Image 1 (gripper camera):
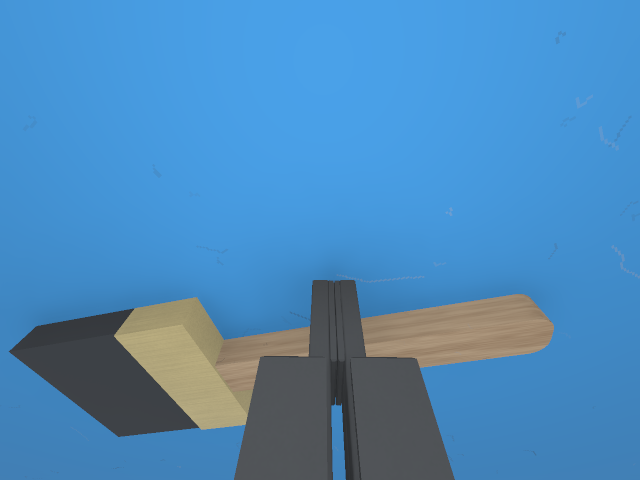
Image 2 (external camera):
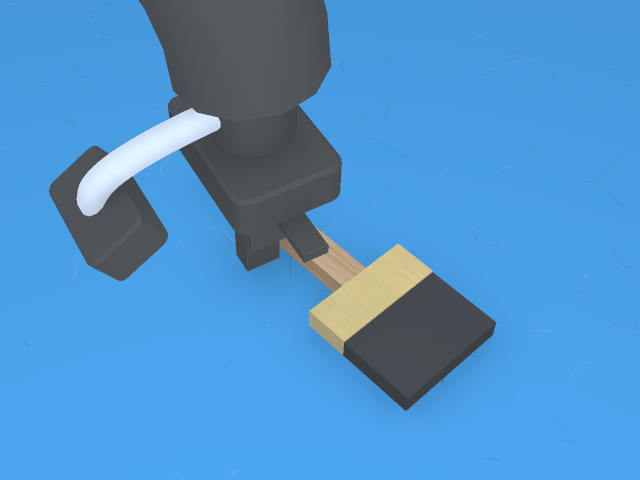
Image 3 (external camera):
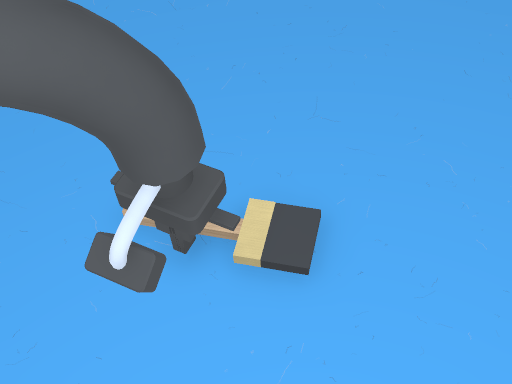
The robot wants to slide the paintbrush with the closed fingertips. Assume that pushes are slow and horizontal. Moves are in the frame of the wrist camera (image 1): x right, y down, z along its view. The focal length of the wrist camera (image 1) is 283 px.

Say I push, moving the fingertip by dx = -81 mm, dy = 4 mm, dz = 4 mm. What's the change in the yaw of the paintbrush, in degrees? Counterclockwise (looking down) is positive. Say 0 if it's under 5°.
26
